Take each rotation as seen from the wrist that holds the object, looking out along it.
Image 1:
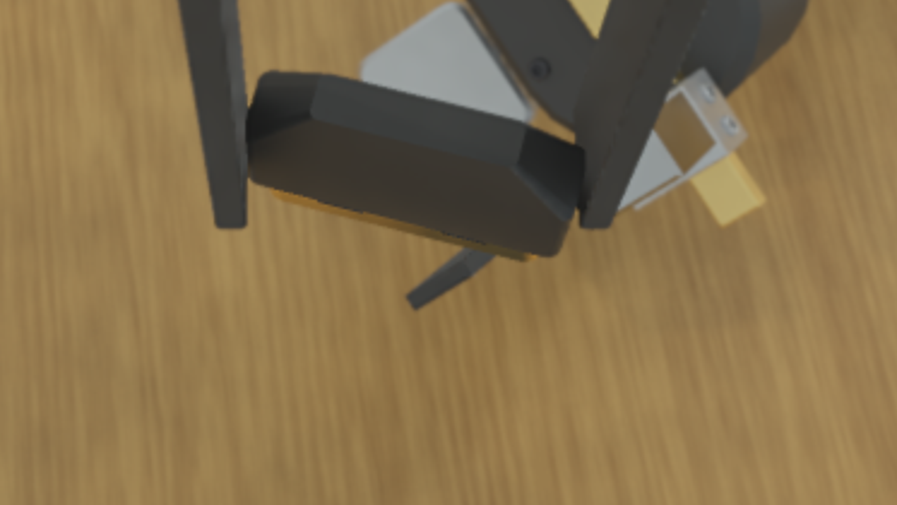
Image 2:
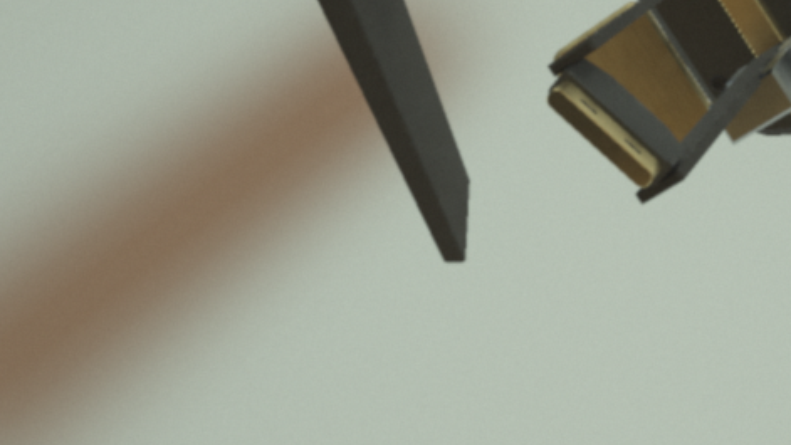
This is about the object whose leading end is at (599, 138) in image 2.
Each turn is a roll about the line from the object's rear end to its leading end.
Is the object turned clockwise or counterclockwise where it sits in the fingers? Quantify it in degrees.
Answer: 15 degrees clockwise
